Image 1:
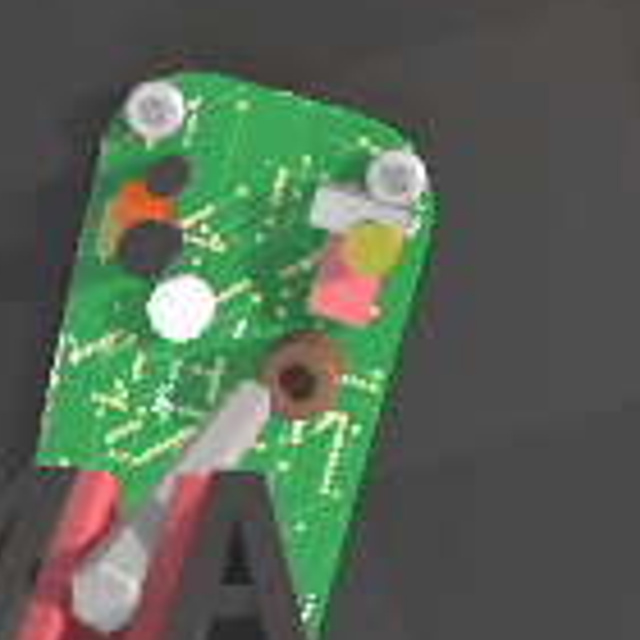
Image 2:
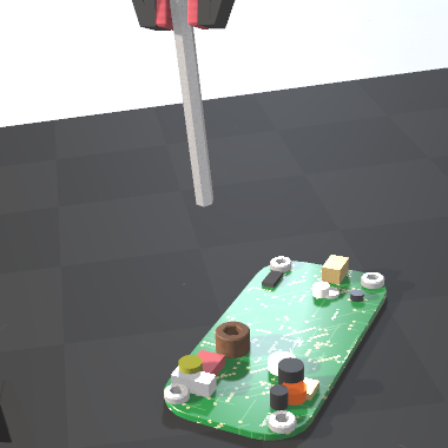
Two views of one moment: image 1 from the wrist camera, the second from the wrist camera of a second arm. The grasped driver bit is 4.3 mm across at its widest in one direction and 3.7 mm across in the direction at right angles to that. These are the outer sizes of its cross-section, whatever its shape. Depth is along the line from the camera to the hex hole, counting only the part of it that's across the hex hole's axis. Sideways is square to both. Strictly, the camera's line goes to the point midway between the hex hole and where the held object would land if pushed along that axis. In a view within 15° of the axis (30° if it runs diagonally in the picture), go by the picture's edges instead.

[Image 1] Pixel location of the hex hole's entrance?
(294,383)
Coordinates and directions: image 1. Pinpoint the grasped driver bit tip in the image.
(249,402)
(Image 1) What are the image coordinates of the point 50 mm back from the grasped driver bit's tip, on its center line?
(125,567)
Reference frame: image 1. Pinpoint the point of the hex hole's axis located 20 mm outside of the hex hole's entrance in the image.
(264,441)
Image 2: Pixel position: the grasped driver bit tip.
(205,202)
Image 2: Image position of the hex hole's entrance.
(232,330)
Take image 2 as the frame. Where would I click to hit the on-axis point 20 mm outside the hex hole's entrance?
(230,266)
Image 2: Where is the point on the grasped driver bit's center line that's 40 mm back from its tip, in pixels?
(184,37)
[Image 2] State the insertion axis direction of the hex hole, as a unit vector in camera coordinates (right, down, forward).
[0.12, 0.81, 0.57]
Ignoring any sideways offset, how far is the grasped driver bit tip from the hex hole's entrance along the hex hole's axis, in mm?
44.3 mm
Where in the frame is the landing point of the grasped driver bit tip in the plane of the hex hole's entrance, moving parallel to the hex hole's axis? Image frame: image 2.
(212,355)
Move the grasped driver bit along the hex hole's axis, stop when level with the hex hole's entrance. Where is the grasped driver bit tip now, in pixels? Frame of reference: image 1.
(321,280)
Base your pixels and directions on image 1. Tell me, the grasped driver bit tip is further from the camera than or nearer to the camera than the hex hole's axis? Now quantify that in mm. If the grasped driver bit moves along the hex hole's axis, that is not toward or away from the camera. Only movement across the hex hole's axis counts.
nearer, 12.4 mm
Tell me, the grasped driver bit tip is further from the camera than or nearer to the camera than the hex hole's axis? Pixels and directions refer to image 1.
nearer
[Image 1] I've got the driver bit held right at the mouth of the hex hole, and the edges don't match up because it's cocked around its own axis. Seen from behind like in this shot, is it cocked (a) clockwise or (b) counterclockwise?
b
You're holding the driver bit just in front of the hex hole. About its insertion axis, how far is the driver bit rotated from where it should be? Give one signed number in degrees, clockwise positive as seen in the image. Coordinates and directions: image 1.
-16.5°
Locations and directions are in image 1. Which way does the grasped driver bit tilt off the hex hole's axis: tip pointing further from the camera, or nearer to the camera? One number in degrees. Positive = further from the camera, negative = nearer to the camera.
7.2
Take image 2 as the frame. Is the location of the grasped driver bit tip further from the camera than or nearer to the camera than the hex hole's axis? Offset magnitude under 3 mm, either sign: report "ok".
nearer
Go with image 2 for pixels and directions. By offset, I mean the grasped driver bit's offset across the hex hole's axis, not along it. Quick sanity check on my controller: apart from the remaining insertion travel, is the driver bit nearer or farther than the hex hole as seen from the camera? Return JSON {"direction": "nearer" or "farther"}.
{"direction": "nearer"}
